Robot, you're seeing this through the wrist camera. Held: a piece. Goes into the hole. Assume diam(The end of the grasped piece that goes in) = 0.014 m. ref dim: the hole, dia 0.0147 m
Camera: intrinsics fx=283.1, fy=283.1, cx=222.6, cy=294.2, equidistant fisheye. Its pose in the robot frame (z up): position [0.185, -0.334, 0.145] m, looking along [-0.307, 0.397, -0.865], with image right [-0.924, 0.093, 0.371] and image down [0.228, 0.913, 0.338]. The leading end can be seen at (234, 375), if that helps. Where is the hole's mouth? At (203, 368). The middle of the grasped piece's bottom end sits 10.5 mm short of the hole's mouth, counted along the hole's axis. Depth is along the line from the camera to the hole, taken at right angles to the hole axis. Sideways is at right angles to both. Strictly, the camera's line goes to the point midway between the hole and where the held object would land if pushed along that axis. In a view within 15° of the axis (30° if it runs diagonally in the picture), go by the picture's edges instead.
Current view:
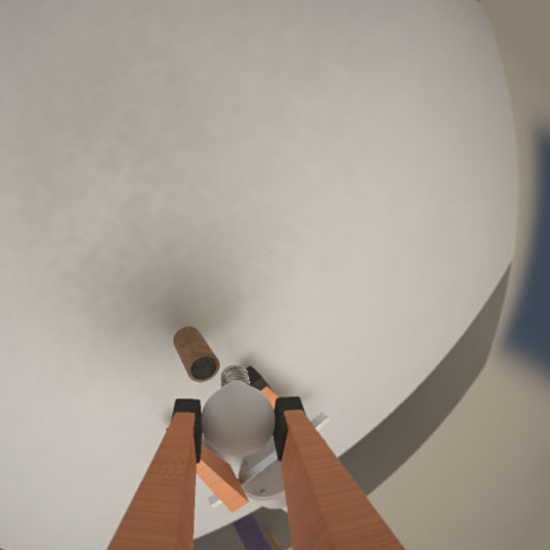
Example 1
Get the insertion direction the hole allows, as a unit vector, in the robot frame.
[0.00, 0.00, -1.00]
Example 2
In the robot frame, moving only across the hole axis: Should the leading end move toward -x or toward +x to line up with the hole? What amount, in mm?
12.5 mm +x
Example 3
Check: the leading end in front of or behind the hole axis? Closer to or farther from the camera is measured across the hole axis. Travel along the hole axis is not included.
Behind
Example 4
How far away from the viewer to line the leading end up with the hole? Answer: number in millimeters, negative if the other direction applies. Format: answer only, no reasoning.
-5.9
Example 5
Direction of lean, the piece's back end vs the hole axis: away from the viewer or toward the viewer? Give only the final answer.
Toward
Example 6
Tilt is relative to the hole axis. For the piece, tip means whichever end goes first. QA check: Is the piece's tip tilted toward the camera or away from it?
The tip is tilted 11° away from the camera.
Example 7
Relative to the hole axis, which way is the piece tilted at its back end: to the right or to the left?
Left
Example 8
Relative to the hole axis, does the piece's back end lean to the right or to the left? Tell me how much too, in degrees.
18° left
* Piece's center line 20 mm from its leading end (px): (236, 401)
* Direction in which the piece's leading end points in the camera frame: [-0.01, -0.34, 0.94]
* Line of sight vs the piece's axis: 37°
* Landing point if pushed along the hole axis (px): (226, 364)
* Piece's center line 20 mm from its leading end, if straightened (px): (252, 400)
